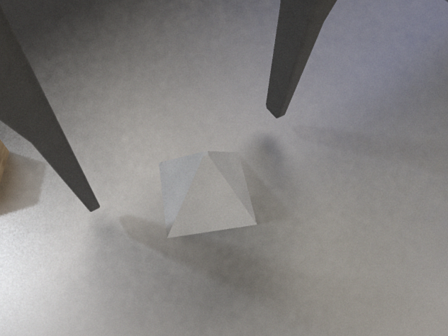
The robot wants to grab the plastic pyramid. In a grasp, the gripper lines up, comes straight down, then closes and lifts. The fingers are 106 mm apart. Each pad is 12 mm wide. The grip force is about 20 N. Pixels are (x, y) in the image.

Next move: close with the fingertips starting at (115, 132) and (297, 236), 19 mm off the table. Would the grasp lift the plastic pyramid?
No
